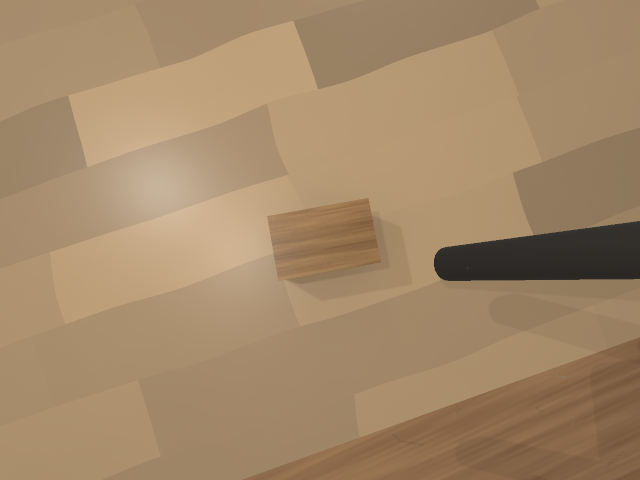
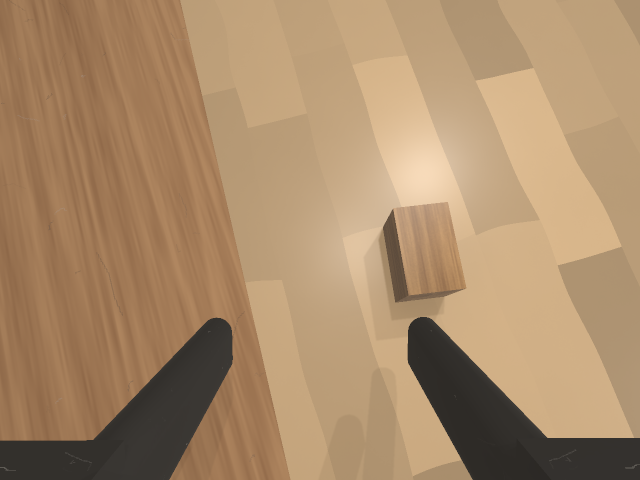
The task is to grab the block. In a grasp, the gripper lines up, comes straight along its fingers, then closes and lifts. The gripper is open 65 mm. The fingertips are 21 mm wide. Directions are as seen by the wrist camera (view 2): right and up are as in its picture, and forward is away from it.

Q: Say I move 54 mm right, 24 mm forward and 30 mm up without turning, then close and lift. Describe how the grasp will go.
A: The fingers miss it, and close on air.

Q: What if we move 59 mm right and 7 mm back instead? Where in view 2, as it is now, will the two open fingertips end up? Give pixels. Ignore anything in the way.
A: (394, 349) and (576, 349)

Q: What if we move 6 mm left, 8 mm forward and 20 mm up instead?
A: (221, 289) and (386, 288)
